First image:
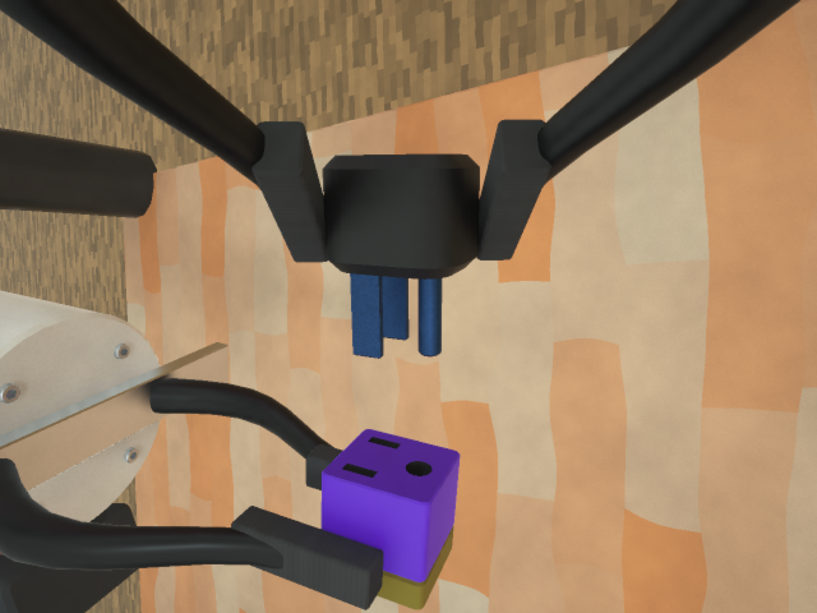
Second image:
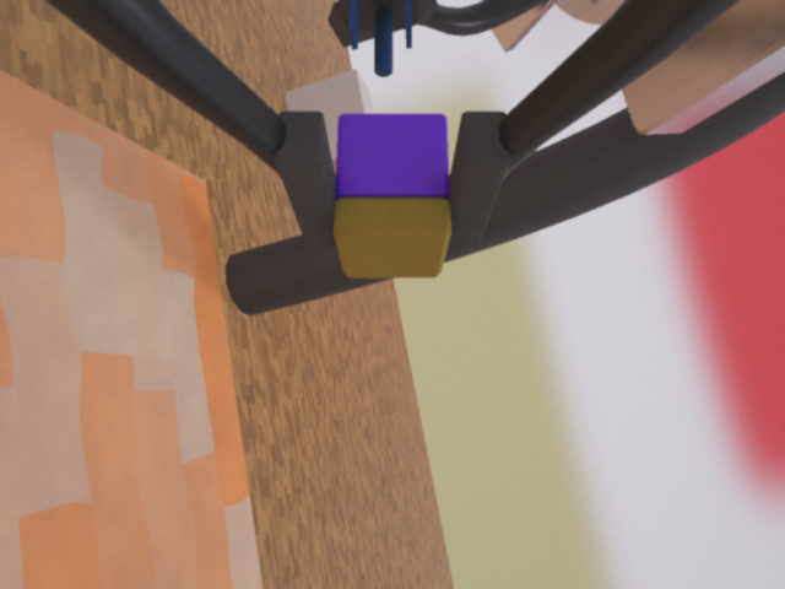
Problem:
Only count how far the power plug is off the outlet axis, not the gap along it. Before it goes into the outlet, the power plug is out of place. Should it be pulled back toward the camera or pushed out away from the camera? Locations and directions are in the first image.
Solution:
Pulled back

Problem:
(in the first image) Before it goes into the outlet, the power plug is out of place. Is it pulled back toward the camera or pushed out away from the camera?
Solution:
Pushed out

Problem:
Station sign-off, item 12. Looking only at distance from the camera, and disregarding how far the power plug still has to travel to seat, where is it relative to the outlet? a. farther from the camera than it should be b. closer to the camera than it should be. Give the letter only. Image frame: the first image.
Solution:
a

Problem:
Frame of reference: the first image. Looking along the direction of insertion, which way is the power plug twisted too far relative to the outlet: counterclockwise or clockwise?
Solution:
clockwise

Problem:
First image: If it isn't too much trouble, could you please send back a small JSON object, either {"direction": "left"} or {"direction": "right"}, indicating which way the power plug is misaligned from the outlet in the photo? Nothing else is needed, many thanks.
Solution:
{"direction": "right"}

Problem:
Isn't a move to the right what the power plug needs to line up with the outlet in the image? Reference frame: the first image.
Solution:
No

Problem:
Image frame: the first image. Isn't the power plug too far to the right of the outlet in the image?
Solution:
Yes

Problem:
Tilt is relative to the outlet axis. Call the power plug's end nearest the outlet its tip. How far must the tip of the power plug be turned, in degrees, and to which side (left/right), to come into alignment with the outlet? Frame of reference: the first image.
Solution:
4 degrees, left

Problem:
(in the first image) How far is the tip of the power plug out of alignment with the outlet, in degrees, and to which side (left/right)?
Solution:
4 degrees, right
